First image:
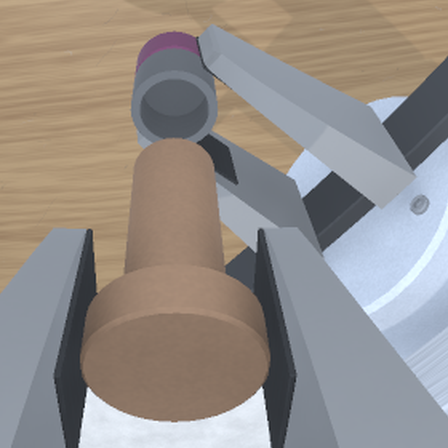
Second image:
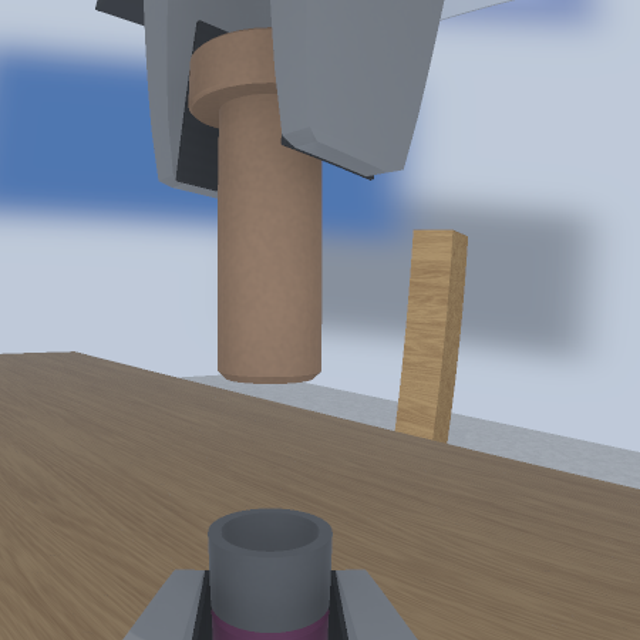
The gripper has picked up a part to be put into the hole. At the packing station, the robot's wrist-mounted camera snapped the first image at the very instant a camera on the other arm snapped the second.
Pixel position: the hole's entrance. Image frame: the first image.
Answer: (174, 110)
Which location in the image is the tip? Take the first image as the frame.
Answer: (174, 169)
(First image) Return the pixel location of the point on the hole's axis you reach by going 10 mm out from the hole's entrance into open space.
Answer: (174, 134)
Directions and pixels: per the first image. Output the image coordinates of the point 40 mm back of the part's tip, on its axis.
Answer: (175, 344)
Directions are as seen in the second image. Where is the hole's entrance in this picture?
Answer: (270, 530)
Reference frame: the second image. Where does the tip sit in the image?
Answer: (269, 377)
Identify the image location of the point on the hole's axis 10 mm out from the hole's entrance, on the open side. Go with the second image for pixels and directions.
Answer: (270, 464)
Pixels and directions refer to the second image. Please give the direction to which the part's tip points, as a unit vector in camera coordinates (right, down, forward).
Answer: [0.00, 0.99, 0.15]
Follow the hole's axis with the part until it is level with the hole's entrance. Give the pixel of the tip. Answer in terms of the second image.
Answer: (269, 530)
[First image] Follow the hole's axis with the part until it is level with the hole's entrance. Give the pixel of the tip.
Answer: (173, 110)
